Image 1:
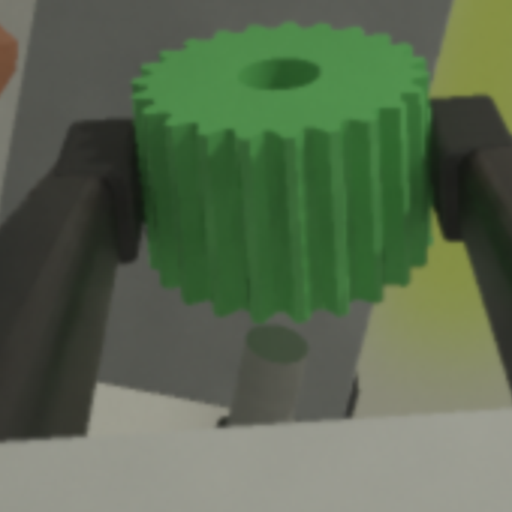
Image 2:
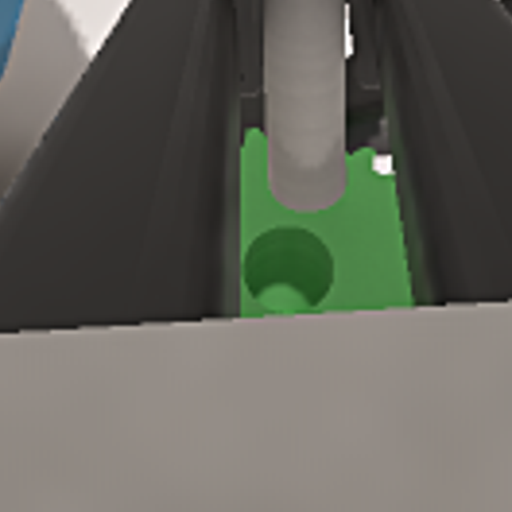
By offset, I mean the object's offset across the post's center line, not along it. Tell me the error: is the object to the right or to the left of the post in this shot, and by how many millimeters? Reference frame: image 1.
To the left, 1.2 millimeters

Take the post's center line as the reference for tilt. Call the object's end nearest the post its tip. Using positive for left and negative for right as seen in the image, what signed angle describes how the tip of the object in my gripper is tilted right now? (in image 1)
-14°

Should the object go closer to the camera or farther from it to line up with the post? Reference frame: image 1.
Closer

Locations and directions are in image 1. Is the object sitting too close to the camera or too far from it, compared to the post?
Too far

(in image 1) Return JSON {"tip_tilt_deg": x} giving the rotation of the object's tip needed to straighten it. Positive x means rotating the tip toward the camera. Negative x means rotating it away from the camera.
{"tip_tilt_deg": 3}
